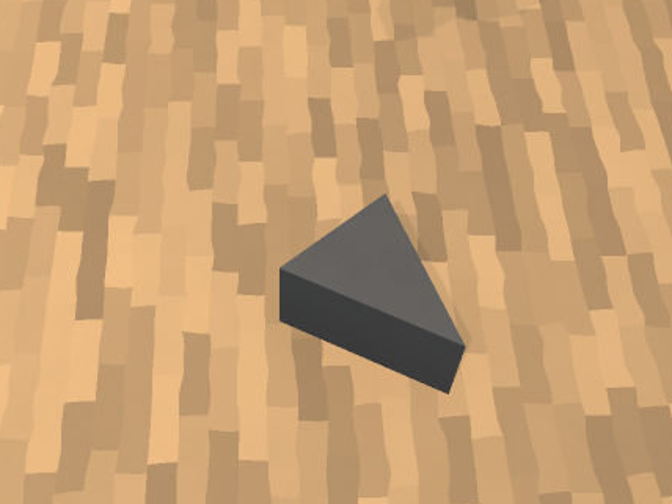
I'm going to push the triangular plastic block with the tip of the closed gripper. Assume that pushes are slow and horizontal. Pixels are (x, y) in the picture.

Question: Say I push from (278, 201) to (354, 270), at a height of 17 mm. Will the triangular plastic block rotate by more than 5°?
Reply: No
